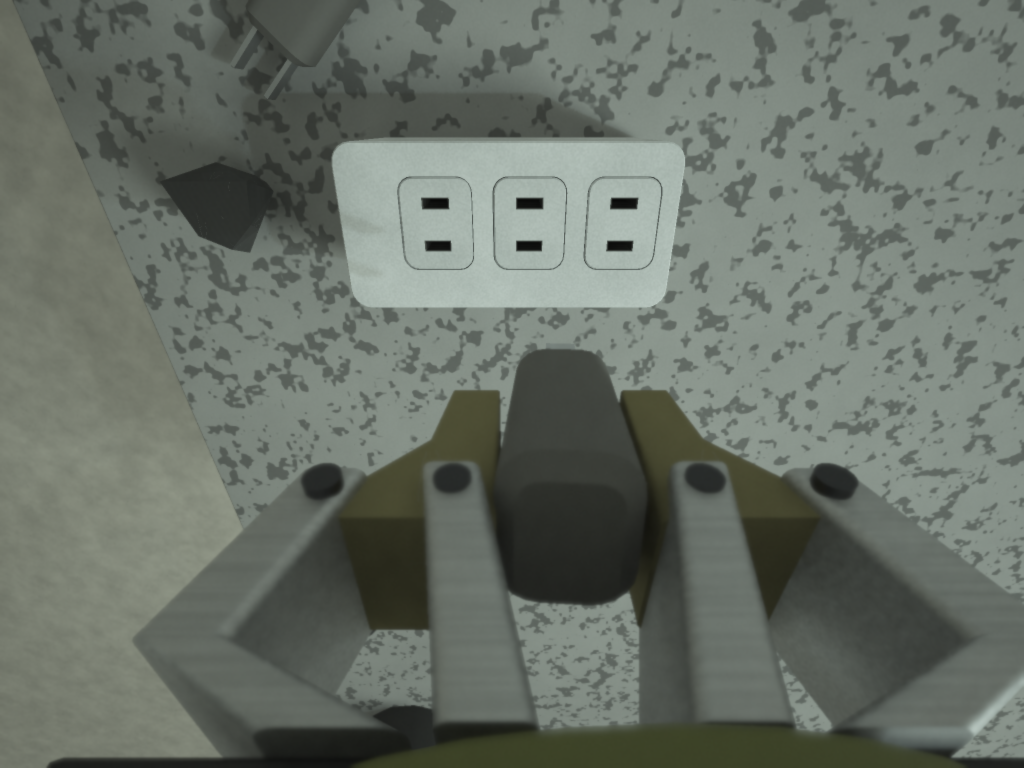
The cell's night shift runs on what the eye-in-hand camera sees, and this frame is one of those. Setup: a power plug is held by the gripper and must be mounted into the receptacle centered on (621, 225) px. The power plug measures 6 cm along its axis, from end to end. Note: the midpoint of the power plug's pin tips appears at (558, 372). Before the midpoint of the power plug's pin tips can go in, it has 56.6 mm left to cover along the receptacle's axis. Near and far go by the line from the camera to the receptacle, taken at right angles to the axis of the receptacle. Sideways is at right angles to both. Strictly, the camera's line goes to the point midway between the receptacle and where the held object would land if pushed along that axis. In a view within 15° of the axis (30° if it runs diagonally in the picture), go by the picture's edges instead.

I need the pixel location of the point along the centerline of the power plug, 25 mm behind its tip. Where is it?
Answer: (561, 419)
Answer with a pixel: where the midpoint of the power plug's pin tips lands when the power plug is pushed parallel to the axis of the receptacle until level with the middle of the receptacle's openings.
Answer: (544, 296)
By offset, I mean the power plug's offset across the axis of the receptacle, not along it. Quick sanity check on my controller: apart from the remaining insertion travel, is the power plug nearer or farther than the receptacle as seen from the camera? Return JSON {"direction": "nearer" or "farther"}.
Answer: {"direction": "farther"}
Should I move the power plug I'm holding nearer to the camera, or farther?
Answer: I should move it nearer.
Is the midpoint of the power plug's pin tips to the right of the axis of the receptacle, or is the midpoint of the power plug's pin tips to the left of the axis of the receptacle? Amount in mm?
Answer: 31.5 mm left
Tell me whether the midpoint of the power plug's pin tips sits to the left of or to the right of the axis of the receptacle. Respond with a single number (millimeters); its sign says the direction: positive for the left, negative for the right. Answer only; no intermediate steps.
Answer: 31.5
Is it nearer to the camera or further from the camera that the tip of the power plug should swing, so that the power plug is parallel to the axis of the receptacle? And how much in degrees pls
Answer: 8° nearer
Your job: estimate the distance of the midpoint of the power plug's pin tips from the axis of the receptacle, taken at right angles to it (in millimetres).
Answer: 32.5
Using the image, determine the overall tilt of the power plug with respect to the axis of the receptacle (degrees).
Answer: 8
